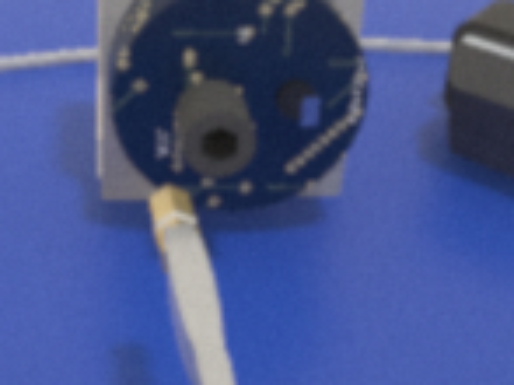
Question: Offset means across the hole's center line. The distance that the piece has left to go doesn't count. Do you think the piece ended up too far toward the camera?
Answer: Yes

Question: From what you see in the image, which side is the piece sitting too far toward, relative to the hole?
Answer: The left

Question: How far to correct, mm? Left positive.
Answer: -8.6 mm

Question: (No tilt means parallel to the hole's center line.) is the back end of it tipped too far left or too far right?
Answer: right

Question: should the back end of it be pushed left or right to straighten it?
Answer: left

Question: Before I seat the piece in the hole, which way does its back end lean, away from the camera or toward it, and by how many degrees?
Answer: Toward the camera, by 2.0 degrees.
